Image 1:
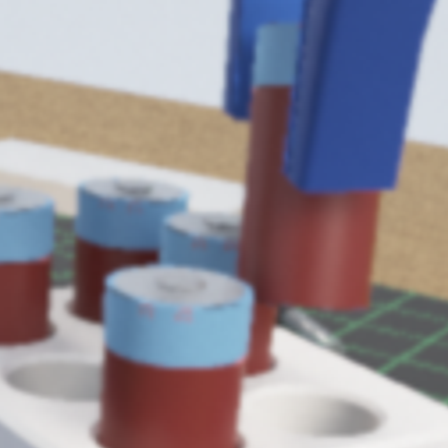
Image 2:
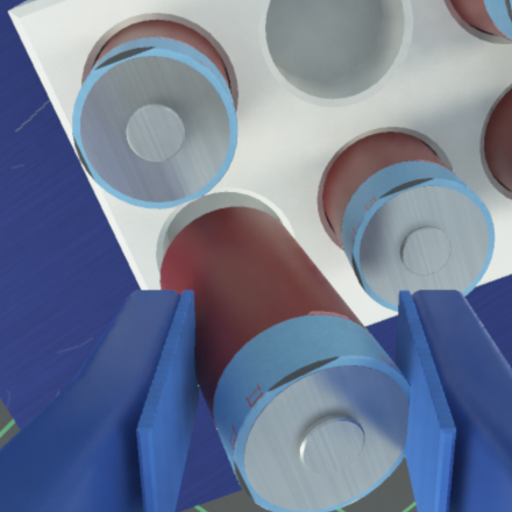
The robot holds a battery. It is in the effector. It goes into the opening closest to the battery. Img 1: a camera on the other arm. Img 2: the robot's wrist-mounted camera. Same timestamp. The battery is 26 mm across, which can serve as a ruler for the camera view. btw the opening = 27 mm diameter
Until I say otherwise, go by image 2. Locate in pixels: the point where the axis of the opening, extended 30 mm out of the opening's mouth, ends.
[235, 320]
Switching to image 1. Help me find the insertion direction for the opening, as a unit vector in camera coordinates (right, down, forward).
[-0.08, 0.90, 0.43]
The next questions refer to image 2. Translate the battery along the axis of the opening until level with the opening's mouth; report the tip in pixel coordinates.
[224, 228]
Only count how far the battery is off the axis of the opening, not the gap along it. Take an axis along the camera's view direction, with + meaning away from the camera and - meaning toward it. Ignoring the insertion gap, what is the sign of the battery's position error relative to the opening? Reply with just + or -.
-
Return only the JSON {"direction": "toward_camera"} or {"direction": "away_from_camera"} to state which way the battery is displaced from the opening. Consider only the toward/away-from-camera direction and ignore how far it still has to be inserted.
{"direction": "toward_camera"}
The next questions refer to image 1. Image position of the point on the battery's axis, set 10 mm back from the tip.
[306, 251]
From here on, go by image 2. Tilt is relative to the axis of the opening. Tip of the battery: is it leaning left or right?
Left.
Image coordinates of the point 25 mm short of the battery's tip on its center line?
[271, 342]
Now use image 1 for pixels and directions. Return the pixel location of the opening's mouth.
[315, 409]
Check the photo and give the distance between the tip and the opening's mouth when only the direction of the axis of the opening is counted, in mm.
22.2
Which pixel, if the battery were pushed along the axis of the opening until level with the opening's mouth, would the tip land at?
[288, 411]
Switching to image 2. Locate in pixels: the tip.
[230, 271]
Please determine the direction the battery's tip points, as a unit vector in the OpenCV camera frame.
[-0.33, -0.46, 0.82]
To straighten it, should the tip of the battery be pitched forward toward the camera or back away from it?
The tip should be pitched back away from the camera.
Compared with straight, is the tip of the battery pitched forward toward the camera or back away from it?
The tip is pitched forward toward the camera.
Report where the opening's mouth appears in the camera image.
[227, 254]
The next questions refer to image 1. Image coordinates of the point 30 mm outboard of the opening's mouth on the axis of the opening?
[333, 264]
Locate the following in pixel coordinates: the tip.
[300, 304]
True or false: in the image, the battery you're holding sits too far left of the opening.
True
